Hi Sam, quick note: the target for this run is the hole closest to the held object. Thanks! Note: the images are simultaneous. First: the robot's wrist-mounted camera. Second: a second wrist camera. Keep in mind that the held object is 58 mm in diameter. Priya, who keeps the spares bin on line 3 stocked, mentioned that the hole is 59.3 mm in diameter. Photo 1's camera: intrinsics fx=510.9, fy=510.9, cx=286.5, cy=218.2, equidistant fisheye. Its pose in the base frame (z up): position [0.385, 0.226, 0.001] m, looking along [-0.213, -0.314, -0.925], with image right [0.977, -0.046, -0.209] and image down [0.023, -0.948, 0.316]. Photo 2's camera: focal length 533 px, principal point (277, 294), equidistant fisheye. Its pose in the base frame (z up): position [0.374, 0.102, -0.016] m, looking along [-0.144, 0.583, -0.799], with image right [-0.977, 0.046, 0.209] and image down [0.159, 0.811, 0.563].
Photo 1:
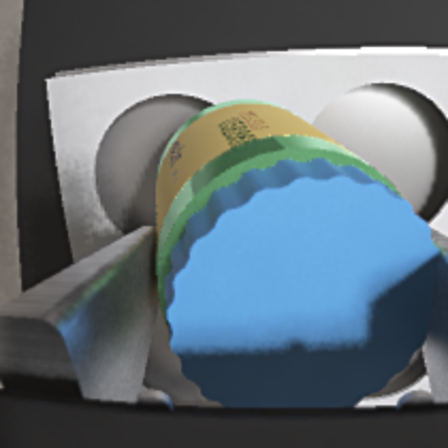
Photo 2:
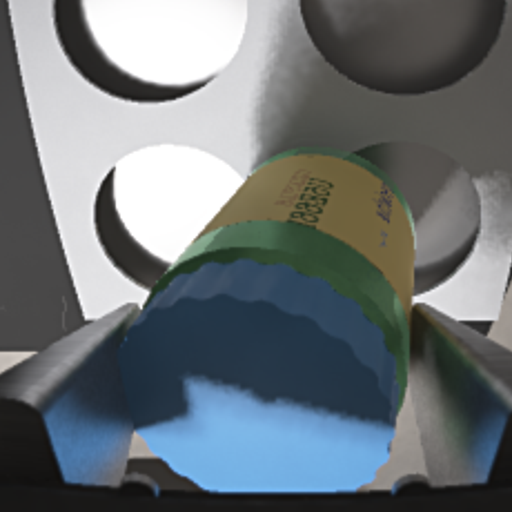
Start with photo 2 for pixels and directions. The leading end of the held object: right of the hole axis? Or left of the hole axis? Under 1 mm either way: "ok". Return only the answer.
left
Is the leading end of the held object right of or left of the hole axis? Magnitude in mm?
left, 23.8 mm
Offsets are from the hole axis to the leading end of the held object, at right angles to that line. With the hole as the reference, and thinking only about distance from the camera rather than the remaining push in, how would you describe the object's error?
Closer to the camera than the target
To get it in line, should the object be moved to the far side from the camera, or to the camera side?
To the far side from the camera, 5.6 mm.
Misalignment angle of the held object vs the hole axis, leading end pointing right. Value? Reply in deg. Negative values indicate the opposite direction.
9
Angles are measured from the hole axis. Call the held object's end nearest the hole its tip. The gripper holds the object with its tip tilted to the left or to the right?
The tip is tilted to the right.
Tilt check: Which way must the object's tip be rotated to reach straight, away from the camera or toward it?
The tip must be rotated 6° toward the camera.
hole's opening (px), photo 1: (174, 178)
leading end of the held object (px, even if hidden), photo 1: (243, 184)
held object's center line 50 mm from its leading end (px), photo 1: (277, 247)
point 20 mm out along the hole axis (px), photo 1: (164, 193)
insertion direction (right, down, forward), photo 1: [-0.06, -0.31, 0.95]
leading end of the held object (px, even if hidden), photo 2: (321, 234)
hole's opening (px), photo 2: (395, 226)
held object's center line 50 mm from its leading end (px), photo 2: (285, 324)
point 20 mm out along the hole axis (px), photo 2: (403, 258)
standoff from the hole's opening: 8.5 mm
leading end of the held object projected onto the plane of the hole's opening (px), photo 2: (321, 221)
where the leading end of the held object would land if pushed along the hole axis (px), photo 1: (243, 178)
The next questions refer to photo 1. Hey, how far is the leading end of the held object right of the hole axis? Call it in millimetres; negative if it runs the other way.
24.4
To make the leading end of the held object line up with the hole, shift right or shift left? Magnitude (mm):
left, 24.4 mm
